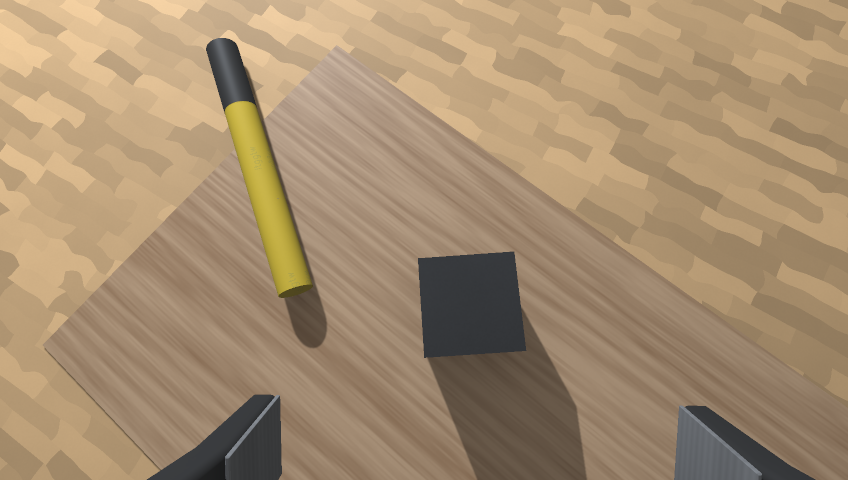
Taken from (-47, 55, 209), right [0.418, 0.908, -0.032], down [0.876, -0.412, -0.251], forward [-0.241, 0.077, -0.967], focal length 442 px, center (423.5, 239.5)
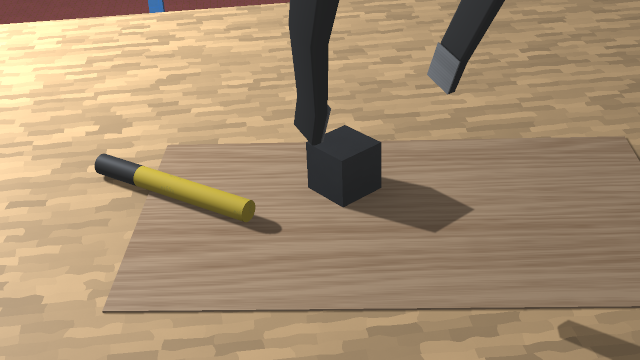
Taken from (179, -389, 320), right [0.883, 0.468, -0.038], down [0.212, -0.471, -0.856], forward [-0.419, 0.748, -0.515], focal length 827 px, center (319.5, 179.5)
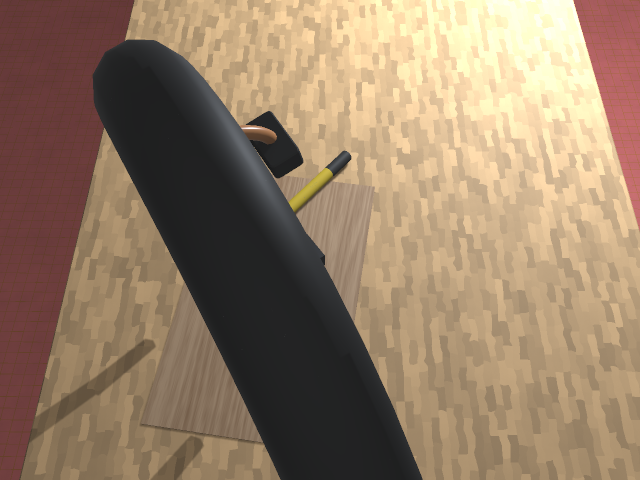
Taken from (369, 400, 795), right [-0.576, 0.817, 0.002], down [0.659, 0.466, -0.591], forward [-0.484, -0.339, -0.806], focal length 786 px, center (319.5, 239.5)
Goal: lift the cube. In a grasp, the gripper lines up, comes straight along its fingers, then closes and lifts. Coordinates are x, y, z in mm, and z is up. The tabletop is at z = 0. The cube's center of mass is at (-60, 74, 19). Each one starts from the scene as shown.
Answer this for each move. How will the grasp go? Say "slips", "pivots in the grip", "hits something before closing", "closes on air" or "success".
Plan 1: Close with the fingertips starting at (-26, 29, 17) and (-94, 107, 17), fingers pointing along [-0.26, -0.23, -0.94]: success
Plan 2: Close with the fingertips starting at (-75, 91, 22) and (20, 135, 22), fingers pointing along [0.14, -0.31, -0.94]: hits something before closing
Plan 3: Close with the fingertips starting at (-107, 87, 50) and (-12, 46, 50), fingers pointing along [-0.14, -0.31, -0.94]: closes on air
